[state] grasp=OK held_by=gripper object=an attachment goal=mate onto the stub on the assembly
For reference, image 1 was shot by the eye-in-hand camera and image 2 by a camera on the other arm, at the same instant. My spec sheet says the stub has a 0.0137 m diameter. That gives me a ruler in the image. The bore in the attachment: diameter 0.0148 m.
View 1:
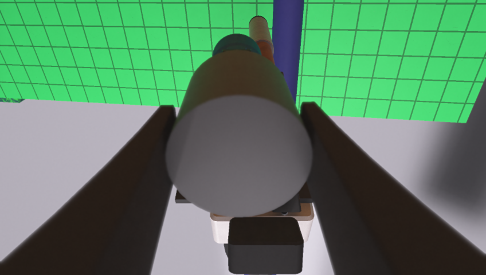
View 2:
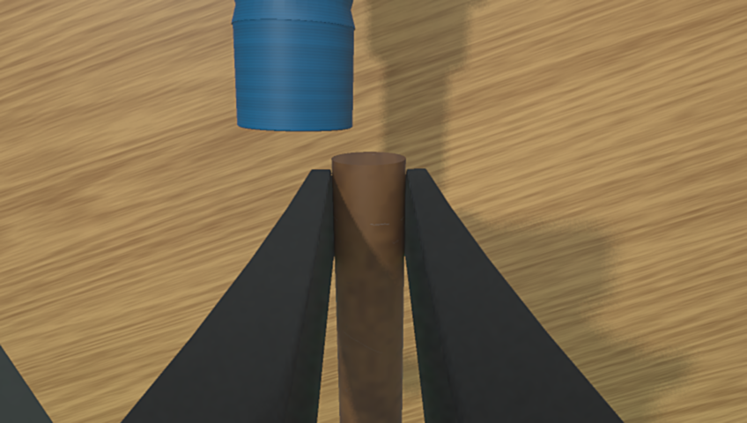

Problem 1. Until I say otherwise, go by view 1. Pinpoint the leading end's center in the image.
[236, 58]
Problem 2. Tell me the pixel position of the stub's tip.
[267, 87]
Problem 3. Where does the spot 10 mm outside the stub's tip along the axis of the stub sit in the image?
[268, 95]
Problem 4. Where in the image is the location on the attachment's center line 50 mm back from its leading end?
[237, 98]
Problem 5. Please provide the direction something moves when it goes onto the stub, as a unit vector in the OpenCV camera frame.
[0.01, -0.53, 0.85]
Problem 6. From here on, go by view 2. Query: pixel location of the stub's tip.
[368, 157]
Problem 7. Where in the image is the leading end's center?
[295, 126]
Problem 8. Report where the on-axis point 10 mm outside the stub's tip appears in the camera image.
[368, 102]
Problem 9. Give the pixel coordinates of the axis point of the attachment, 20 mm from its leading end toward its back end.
[294, 27]
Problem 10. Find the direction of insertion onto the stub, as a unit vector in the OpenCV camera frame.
[0.01, 0.96, 0.29]
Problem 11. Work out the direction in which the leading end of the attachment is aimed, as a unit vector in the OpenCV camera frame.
[-0.03, 0.97, 0.25]
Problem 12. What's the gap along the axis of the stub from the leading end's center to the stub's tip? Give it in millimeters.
4 mm
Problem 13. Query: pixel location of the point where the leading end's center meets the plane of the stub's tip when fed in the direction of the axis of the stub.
[296, 144]
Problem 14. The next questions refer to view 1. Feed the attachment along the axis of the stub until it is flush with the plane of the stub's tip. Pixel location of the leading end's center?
[237, 56]
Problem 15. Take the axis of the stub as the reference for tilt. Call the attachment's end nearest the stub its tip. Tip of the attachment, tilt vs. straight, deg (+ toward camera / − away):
-2°
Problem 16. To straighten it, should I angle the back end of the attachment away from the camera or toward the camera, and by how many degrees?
Away from the camera, 2 degrees
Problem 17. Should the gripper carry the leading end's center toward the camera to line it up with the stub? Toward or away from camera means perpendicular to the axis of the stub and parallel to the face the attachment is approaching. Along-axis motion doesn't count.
No
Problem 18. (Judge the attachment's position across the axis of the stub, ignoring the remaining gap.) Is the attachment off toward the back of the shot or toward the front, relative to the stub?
Toward the front
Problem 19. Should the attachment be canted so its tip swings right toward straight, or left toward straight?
Right
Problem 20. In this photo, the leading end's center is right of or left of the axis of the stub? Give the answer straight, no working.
Left
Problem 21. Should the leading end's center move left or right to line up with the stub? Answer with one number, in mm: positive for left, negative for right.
-15
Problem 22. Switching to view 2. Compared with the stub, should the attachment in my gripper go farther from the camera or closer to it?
It should go closer to the camera.
